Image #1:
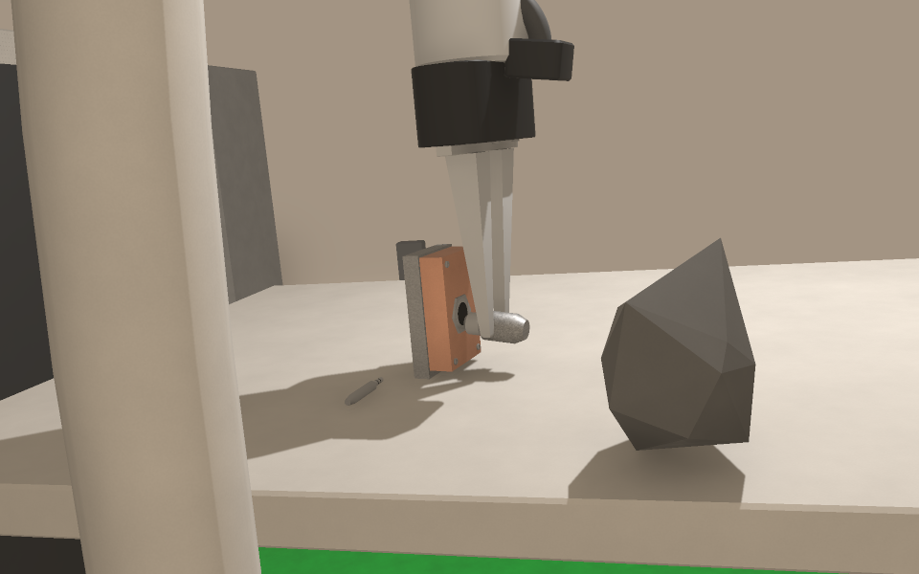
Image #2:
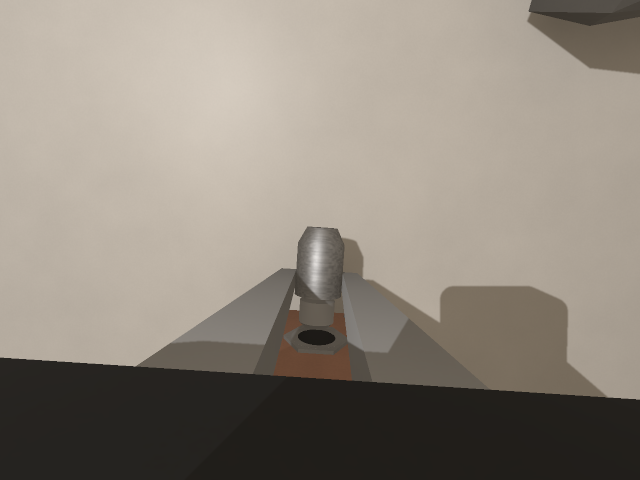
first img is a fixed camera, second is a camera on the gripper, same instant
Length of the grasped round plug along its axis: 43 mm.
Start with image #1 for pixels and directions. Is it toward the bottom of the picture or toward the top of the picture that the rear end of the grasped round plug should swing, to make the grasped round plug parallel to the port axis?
up
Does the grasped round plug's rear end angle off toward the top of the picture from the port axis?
no
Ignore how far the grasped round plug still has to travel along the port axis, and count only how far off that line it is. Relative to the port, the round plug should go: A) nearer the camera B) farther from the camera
A
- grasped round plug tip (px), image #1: (466,322)
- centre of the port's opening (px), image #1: (462,313)
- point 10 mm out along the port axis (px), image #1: (476,313)
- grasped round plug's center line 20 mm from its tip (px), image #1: (493,325)
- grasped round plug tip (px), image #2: (315,326)
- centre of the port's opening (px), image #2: (316,337)
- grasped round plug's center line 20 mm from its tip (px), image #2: (318,281)
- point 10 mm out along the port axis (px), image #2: (318,314)
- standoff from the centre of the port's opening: 2.3 mm
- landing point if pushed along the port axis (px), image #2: (315,330)
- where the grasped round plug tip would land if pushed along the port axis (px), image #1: (463,322)
